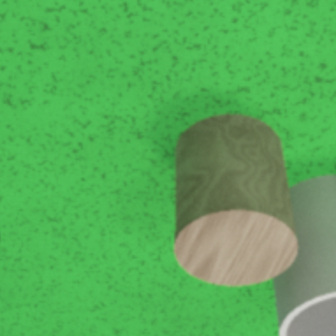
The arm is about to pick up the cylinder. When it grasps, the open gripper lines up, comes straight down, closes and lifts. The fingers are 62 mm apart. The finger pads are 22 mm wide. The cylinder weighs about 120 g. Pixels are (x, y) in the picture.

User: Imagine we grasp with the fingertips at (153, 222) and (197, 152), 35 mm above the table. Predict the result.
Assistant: It slips out as the fingers close.
